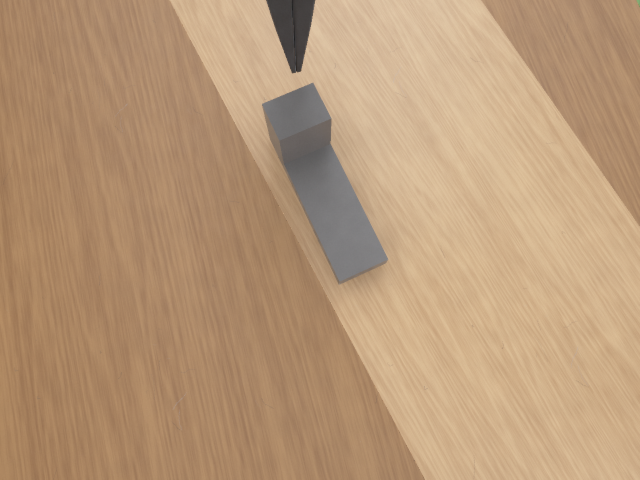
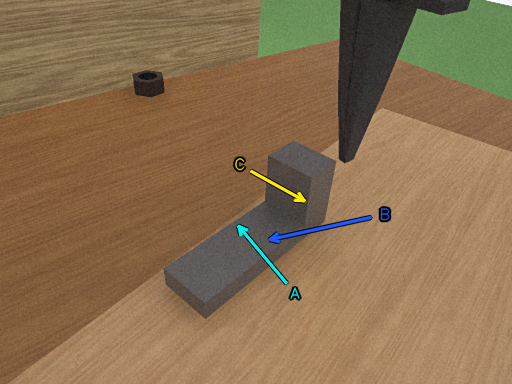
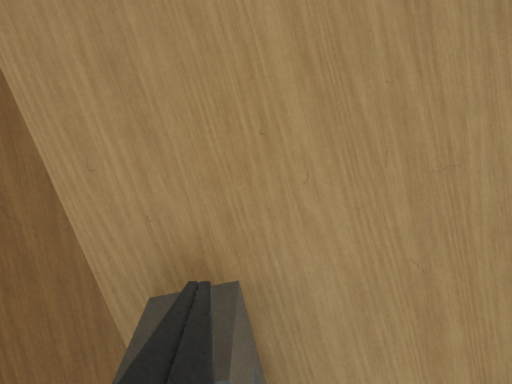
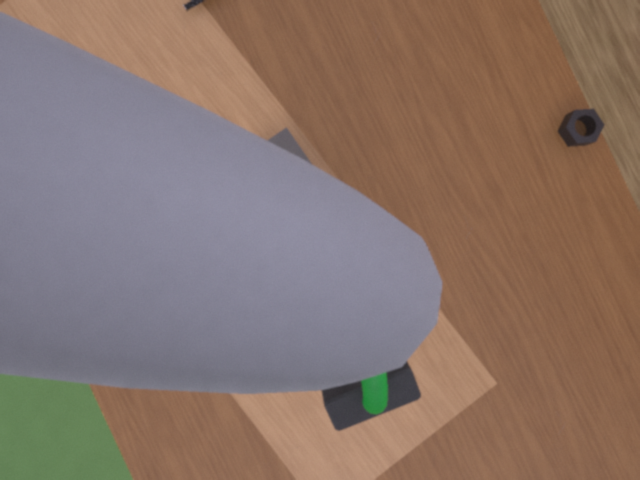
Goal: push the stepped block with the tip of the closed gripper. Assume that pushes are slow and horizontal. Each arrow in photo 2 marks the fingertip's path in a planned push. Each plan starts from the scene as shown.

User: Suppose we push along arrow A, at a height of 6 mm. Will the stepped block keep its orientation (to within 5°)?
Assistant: No

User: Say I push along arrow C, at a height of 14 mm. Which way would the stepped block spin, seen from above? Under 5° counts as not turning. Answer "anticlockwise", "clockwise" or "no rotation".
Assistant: clockwise
